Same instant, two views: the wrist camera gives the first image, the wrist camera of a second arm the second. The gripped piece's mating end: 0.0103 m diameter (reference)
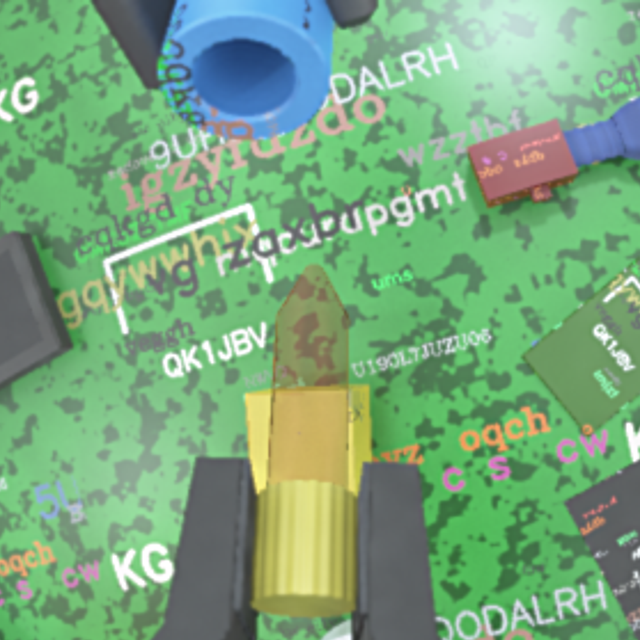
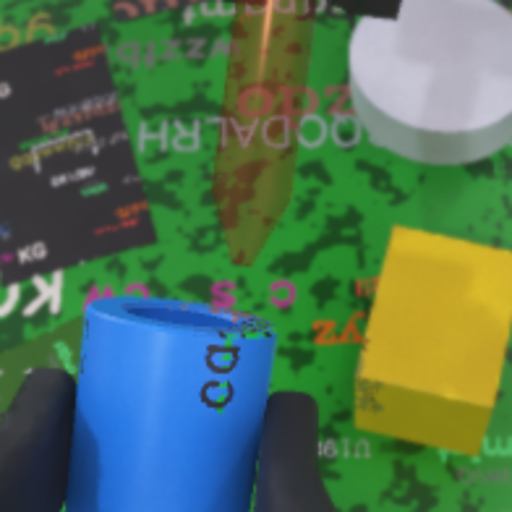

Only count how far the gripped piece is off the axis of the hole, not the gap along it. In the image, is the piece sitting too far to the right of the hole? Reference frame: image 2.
Yes
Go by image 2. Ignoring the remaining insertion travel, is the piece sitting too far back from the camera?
Yes.
